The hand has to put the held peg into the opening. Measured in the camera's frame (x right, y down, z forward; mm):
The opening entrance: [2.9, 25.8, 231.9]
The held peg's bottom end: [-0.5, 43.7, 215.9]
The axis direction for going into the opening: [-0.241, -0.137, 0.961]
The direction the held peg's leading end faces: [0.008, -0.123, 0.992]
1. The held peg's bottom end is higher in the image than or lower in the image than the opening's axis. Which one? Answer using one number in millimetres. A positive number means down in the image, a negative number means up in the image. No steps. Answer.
15.5

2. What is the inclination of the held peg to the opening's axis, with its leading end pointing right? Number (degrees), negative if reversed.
14

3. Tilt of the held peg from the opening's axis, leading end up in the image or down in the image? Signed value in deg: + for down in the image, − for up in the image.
1

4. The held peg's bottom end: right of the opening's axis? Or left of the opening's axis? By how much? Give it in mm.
Left, 7.7 mm
